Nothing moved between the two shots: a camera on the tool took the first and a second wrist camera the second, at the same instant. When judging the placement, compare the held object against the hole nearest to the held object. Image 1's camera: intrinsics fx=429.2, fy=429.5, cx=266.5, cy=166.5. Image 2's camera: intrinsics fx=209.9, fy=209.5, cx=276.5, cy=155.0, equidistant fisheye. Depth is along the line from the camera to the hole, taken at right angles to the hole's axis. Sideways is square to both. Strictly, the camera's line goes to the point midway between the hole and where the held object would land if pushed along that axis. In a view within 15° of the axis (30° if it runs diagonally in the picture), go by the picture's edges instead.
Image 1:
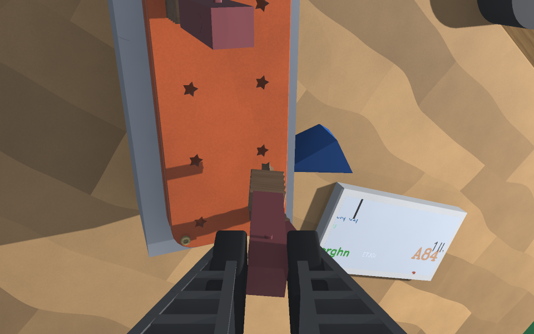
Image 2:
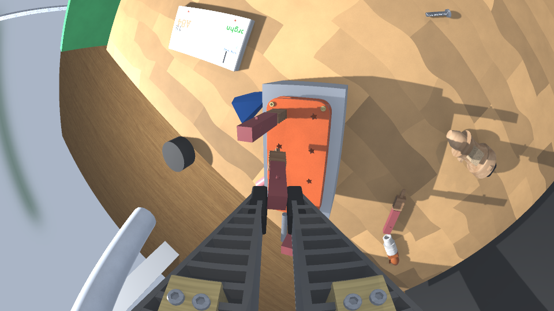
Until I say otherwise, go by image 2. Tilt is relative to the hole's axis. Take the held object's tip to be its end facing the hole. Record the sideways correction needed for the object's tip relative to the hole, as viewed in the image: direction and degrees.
Right, 21°
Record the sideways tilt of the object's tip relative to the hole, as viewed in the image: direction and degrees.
Left, 21°
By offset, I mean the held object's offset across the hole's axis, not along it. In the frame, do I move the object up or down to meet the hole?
down
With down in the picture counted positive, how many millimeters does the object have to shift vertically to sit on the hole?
2 mm
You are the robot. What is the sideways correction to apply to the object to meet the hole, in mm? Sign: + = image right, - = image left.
-3 mm
